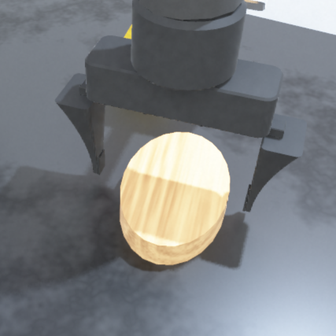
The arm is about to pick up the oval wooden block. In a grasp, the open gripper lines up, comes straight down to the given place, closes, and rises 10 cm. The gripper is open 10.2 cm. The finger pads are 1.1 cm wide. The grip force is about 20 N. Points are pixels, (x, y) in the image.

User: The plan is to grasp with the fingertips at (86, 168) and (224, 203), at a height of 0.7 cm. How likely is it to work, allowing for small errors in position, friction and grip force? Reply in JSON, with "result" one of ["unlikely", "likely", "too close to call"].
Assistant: {"result": "too close to call"}
